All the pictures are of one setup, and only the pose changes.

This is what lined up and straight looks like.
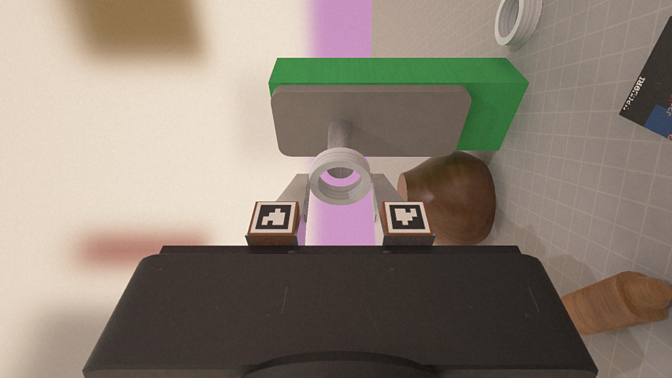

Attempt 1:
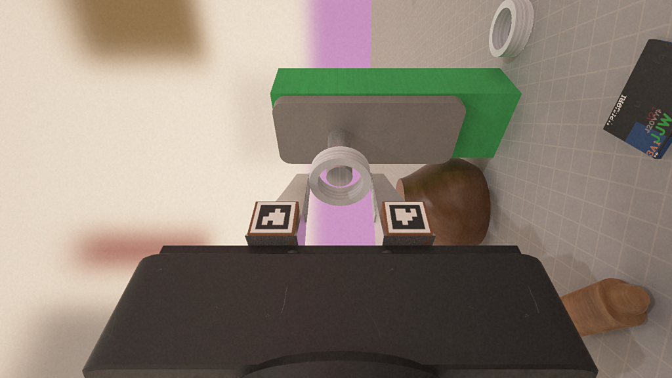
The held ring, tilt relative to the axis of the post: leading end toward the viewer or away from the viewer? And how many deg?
away, 4°
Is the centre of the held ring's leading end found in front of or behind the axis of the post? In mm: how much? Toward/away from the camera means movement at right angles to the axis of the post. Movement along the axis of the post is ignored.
in front, 7.2 mm
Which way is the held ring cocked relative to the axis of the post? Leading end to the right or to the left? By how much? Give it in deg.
0°
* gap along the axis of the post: 3.3 mm

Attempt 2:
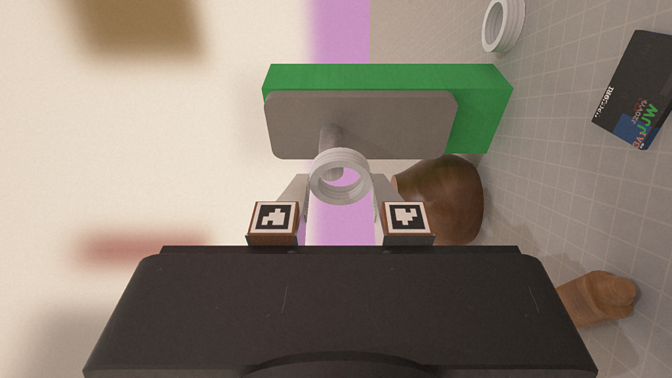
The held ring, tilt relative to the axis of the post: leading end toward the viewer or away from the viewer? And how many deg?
0°
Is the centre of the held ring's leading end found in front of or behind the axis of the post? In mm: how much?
in front, 5.3 mm
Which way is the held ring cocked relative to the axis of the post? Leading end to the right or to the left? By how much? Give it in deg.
left, 1°
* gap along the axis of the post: 5.2 mm

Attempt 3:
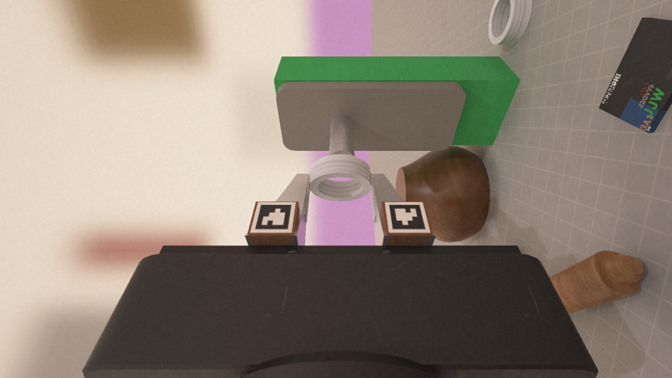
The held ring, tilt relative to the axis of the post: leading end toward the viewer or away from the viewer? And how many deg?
toward, 18°
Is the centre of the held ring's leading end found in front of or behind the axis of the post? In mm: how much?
in front, 4.2 mm
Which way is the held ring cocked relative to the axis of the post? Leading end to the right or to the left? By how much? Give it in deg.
0°
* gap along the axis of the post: 13.1 mm

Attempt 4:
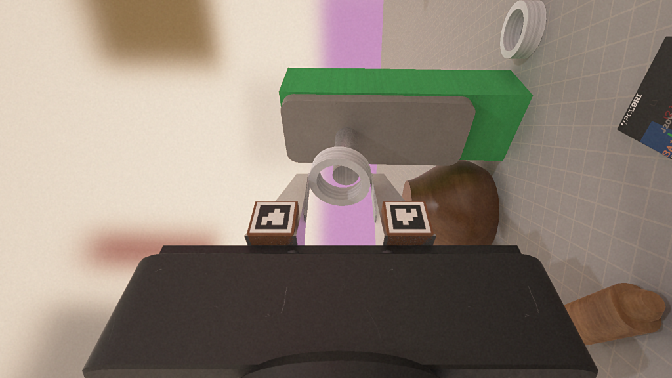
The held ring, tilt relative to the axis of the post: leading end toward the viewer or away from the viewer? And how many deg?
away, 2°
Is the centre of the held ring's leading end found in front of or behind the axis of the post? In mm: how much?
in front, 5.9 mm
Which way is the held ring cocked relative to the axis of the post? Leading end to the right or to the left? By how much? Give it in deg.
right, 5°
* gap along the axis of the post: 3.4 mm

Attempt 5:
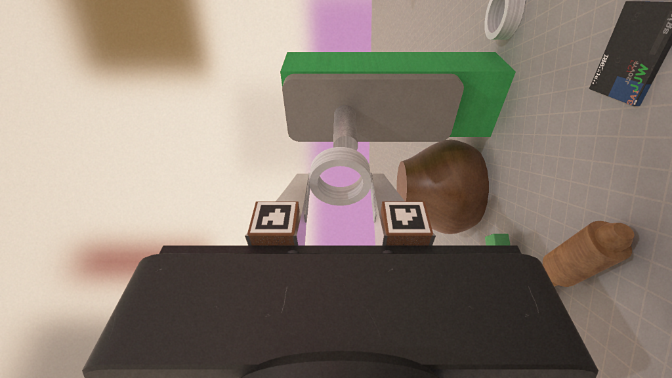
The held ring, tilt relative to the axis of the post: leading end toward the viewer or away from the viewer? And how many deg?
0°
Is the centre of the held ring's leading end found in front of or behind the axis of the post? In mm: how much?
in front, 1.3 mm
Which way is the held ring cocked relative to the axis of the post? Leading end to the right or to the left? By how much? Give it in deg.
0°
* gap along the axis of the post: 23.3 mm
